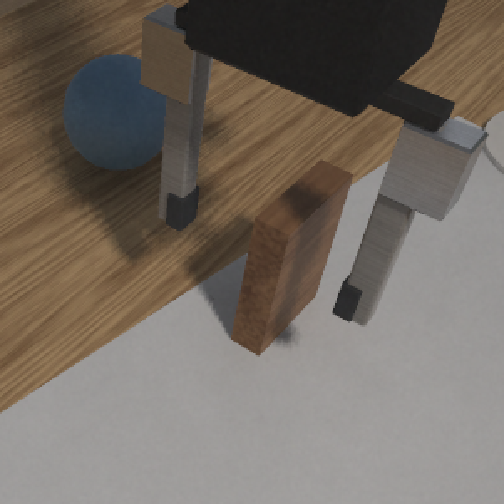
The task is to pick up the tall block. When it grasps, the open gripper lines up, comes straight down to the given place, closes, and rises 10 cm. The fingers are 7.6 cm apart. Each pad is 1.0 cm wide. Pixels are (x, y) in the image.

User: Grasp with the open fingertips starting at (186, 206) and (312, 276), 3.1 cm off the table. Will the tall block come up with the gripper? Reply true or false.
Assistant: true
